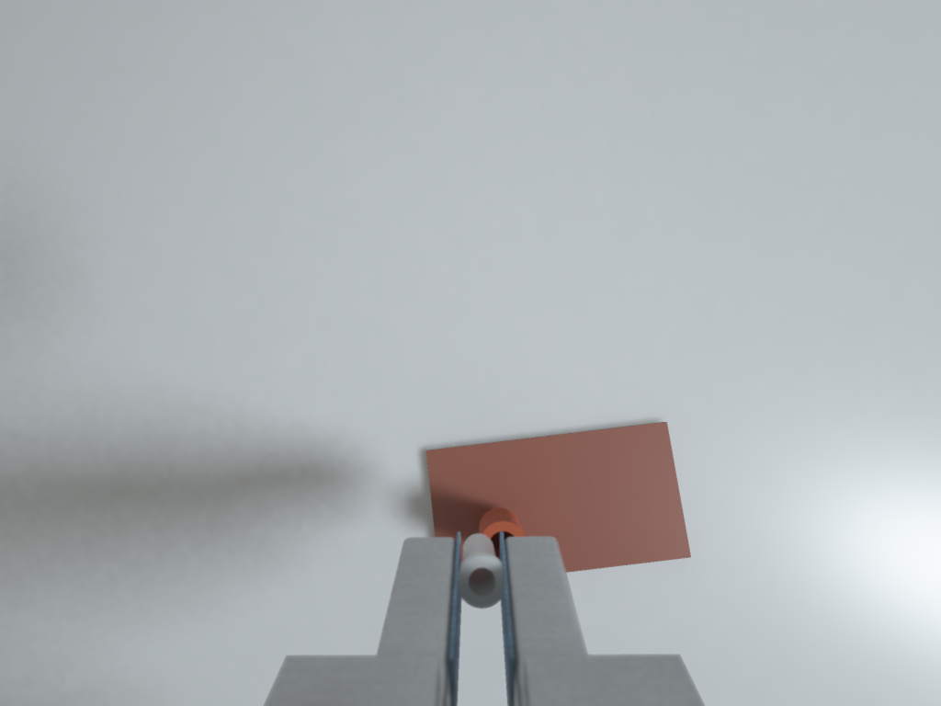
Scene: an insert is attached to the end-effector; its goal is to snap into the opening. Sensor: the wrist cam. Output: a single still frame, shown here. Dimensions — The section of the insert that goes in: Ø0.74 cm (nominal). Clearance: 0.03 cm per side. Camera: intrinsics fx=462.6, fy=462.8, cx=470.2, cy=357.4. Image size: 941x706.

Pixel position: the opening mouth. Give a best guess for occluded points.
[503, 546]

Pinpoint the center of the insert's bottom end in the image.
[478, 549]

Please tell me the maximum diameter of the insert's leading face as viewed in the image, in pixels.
32 px

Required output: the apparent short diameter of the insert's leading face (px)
30 px

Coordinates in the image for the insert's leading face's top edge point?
[478, 533]

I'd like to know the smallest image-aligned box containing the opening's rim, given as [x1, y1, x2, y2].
[488, 531, 517, 561]

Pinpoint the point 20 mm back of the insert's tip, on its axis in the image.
[482, 580]

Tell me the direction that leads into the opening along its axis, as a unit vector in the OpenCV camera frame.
[0.01, 0.14, 0.99]

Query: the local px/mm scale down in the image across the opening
3.8

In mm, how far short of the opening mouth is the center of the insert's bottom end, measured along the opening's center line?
Unclear when looking along the axis: about 12 to 27 mm. A side view would help.

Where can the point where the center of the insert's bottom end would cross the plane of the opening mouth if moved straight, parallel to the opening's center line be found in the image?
[478, 533]

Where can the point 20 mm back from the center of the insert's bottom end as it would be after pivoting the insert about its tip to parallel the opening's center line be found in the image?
[478, 576]

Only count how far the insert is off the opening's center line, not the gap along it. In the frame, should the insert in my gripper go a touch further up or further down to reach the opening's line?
down

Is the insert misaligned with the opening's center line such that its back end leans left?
No

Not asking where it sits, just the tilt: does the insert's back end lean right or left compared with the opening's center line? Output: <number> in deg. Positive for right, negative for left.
2

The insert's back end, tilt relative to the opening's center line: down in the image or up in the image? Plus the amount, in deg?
Down, 3°
